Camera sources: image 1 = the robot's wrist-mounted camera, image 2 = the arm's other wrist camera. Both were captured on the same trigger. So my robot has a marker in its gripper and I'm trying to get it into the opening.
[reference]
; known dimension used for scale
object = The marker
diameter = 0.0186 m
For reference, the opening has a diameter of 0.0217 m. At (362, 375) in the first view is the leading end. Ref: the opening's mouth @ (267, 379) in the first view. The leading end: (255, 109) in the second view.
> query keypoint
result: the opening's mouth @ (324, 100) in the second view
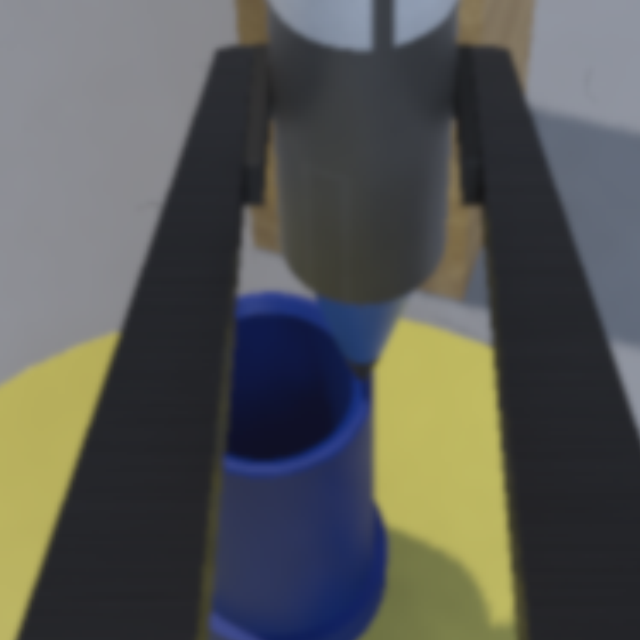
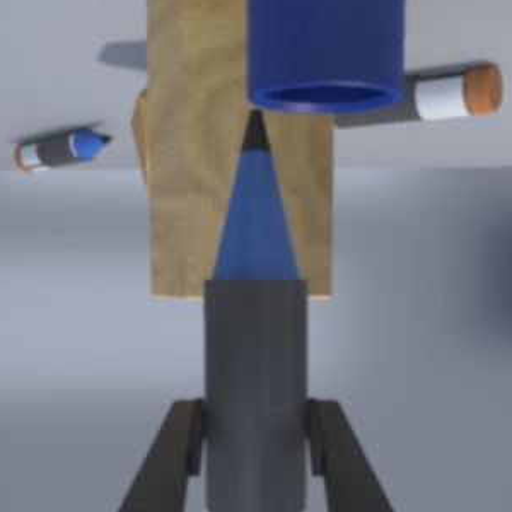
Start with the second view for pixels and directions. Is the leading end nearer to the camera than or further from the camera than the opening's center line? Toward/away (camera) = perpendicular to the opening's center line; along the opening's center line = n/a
nearer

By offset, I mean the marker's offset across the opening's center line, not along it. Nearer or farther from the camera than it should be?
nearer

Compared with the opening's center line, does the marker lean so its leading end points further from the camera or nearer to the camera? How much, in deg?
0°

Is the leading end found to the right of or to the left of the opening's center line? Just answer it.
left

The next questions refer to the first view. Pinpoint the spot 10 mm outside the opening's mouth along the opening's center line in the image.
(263, 334)

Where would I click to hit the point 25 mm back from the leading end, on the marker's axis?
(362, 256)

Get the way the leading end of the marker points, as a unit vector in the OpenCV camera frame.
[0.00, 0.65, 0.76]

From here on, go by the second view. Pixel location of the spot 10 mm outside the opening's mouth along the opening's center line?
(324, 160)

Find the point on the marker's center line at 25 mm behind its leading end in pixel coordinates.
(255, 257)

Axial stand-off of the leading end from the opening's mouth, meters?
0.002 m

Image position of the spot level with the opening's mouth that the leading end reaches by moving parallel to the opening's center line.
(255, 99)

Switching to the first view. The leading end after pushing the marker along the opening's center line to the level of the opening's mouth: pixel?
(362, 382)

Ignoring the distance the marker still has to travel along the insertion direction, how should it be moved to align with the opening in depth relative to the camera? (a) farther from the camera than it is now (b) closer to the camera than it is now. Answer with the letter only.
a
